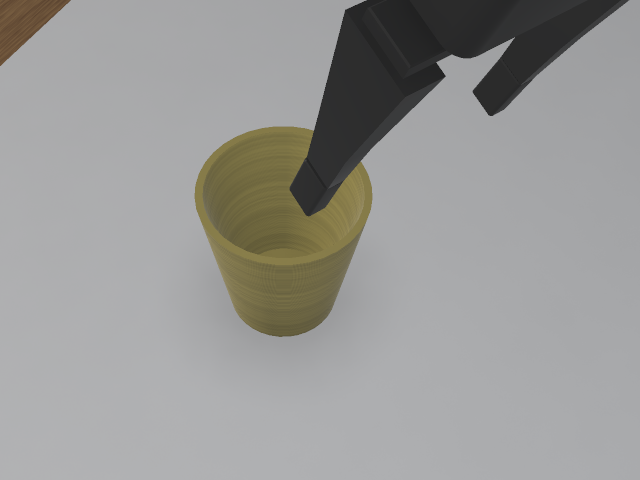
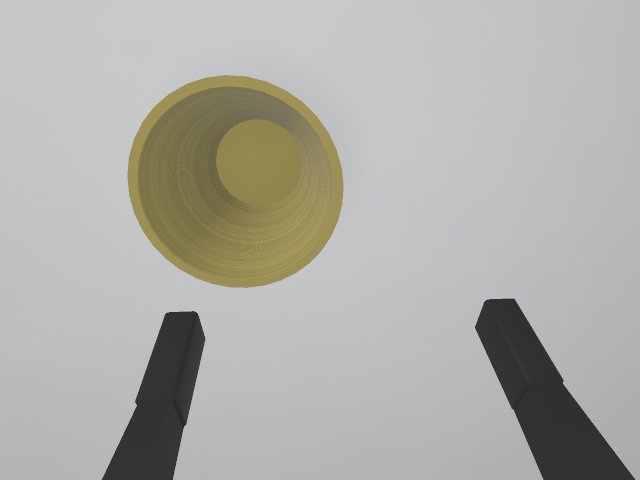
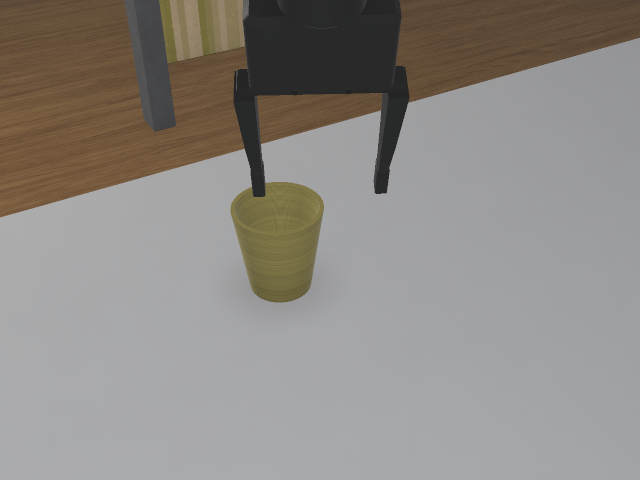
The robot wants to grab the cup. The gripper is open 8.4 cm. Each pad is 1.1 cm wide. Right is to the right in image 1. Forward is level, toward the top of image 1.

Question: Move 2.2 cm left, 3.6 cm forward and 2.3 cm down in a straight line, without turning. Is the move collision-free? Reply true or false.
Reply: true
